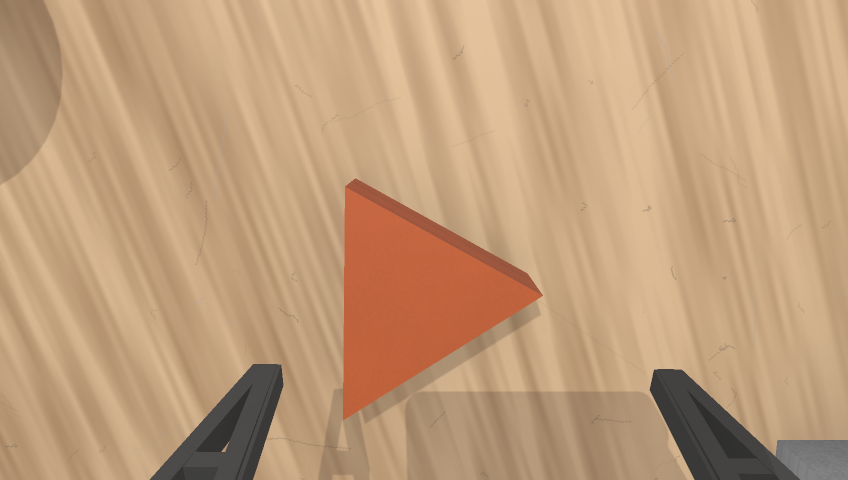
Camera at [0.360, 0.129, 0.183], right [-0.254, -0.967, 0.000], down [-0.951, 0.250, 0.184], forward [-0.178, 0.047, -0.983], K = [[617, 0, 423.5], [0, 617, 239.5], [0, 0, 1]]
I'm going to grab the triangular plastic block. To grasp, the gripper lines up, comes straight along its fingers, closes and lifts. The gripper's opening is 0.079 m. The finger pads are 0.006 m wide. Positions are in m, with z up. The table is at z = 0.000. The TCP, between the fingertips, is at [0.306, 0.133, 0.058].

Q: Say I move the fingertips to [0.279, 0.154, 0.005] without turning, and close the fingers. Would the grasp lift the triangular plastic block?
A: No.

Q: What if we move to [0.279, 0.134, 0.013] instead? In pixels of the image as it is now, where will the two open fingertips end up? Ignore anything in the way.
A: [343, 396] and [611, 400]

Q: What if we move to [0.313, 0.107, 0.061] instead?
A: [395, 319] and [778, 324]

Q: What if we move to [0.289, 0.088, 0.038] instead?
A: [496, 359] and [815, 363]
